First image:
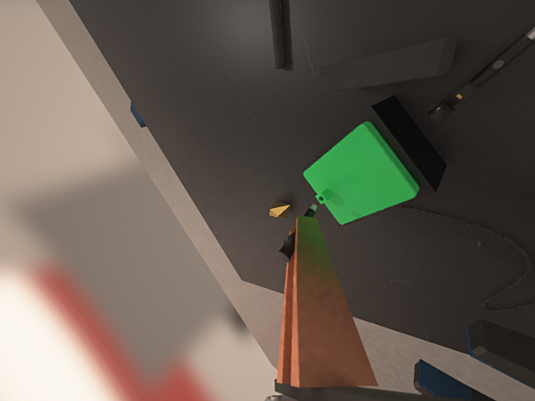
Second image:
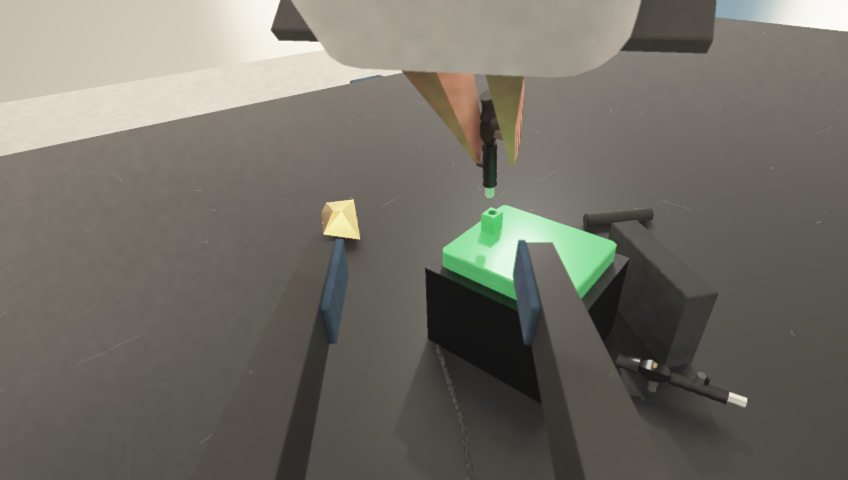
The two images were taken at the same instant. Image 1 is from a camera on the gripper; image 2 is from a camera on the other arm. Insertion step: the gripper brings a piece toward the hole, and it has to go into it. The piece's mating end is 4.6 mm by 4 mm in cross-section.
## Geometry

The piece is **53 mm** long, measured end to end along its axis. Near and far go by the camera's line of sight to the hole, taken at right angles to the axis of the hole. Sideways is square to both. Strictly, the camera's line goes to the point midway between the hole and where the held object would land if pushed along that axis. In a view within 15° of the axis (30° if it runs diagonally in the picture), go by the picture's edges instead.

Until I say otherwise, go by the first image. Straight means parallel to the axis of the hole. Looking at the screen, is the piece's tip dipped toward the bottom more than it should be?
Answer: No
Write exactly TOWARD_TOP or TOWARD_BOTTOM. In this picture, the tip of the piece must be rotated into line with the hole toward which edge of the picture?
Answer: TOWARD_BOTTOM
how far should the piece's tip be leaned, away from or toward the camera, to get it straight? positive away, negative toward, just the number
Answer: -3°
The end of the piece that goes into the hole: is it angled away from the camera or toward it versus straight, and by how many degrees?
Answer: Away from the camera, 3°
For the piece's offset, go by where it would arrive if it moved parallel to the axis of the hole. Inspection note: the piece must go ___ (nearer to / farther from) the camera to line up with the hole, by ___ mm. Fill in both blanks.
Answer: Nearer to, 1.4 mm
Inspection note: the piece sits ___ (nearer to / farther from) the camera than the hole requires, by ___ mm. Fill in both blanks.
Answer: Farther from, 1.4 mm
